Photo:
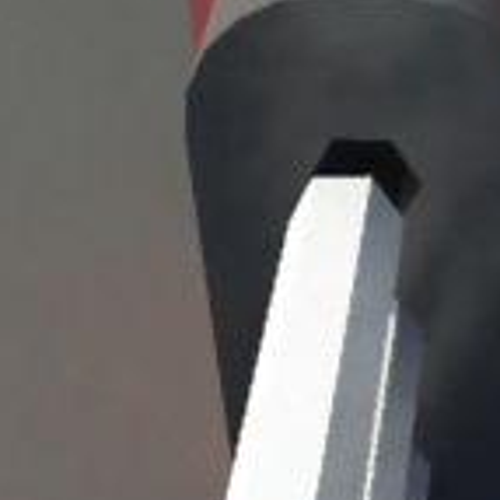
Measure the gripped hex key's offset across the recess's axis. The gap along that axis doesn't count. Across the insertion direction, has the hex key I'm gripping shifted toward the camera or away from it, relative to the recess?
It has shifted toward the camera.
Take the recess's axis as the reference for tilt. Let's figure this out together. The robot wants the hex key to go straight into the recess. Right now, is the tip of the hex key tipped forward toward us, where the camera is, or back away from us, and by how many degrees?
Back away from us, 5 degrees.
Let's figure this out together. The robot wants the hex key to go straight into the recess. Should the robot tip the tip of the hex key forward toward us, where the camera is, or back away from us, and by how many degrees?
Forward toward us, 5 degrees.
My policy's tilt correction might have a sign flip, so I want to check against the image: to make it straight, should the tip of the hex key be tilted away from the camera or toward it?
The tip should be tilted toward the camera.
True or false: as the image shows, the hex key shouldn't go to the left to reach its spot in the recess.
True
